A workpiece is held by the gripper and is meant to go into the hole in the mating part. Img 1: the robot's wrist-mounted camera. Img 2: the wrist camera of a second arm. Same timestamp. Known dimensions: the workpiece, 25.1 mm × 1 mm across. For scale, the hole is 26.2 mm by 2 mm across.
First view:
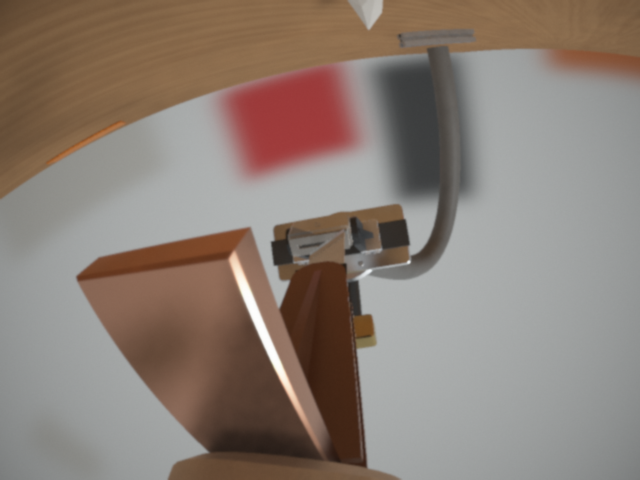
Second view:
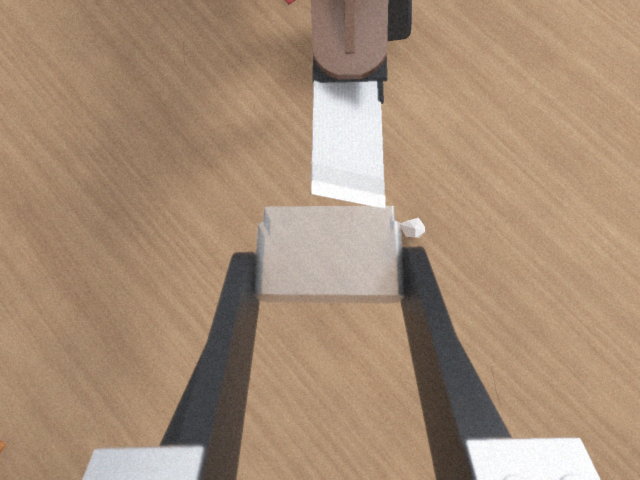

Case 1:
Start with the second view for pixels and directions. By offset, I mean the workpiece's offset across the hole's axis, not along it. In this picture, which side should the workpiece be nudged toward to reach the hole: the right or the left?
It should be nudged toward the left.

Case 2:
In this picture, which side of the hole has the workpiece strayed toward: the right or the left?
It has strayed toward the right.

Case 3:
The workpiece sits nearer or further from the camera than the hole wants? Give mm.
Further, 3.5 mm.
